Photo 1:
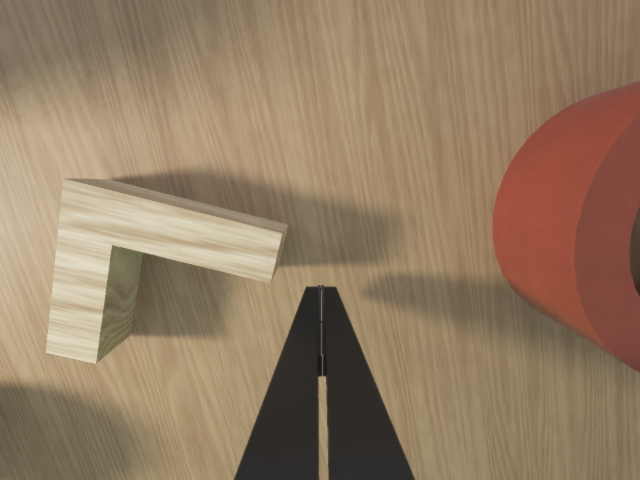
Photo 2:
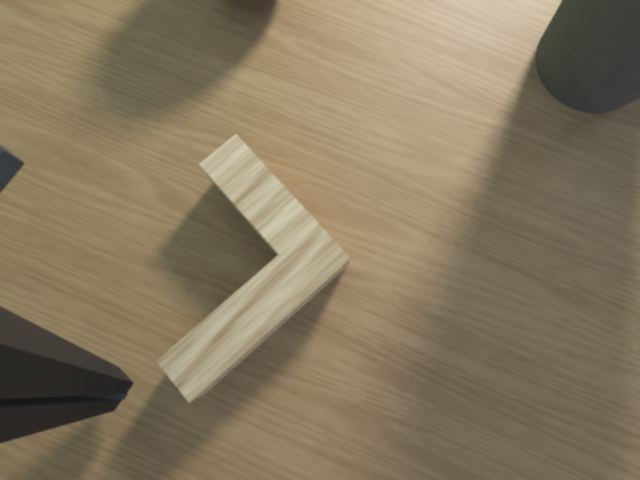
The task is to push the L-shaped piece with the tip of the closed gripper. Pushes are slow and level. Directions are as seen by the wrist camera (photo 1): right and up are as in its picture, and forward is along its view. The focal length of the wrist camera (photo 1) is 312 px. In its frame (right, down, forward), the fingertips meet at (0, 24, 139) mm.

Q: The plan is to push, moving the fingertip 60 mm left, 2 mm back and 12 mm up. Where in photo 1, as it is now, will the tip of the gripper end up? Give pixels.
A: (183, 268)

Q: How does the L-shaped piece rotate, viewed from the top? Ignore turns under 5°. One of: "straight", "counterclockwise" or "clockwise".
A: straight
